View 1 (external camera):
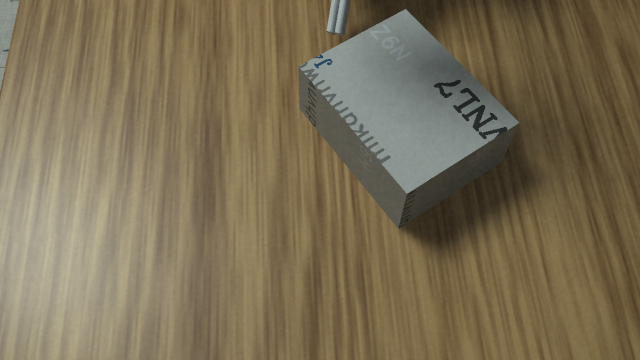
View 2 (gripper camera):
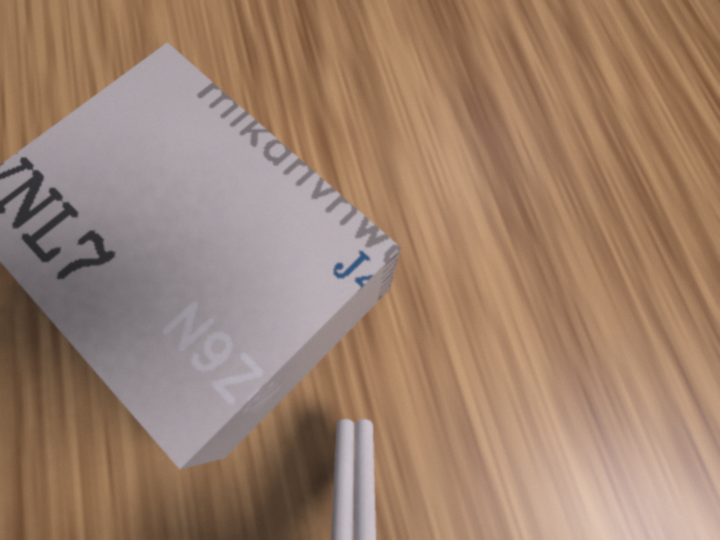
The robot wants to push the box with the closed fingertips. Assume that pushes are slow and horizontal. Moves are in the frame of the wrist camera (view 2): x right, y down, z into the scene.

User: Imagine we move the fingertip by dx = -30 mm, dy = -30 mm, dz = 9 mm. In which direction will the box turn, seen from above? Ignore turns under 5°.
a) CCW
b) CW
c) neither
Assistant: c

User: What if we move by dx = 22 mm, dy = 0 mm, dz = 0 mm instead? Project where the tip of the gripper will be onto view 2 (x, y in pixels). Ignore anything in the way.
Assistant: (443, 440)
